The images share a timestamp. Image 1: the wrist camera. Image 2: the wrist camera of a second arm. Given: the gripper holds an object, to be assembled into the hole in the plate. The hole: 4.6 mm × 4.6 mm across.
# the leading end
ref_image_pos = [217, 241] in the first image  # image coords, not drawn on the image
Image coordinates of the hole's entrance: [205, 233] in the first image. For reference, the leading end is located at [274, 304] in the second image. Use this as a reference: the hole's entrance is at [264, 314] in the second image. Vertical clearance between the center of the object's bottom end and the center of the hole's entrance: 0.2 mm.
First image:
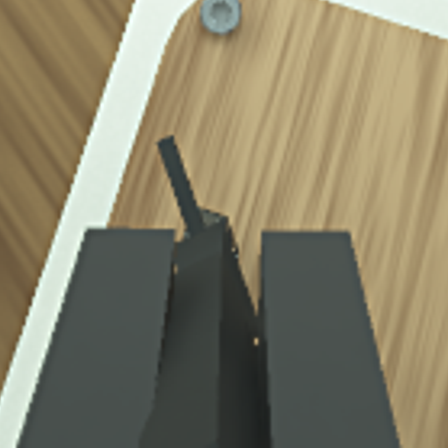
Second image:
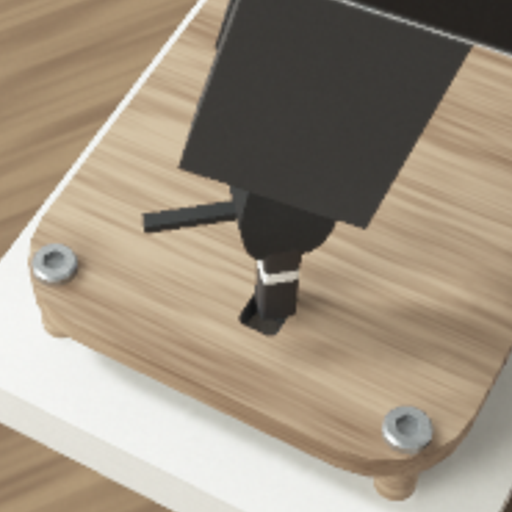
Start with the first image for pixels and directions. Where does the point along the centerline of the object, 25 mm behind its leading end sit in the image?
[215, 301]
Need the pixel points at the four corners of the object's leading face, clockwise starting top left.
[195, 231], [227, 216], [239, 251], [207, 267]
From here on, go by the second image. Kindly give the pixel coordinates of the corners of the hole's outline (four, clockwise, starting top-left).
[256, 292], [291, 308], [273, 337], [238, 320]
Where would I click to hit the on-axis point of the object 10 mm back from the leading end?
[279, 254]
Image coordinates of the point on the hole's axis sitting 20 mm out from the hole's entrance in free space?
[272, 209]
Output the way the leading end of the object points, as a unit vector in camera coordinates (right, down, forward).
[0.05, 0.55, 0.83]
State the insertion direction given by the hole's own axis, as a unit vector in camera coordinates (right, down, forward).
[0.05, 0.55, 0.83]
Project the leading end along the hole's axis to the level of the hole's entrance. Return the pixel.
[274, 305]
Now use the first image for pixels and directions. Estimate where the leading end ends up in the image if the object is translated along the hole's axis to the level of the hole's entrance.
[217, 241]
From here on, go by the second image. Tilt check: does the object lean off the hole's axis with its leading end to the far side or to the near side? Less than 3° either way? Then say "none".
none
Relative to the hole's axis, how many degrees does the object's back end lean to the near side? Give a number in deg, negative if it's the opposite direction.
0
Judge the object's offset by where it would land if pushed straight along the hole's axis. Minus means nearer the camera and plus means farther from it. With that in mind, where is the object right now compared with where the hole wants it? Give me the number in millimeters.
+1.4 mm
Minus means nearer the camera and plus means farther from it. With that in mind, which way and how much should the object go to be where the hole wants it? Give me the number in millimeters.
-1.4 mm
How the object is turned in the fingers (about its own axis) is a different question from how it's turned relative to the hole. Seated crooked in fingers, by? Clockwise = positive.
-24°
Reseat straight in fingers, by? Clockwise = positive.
+24°
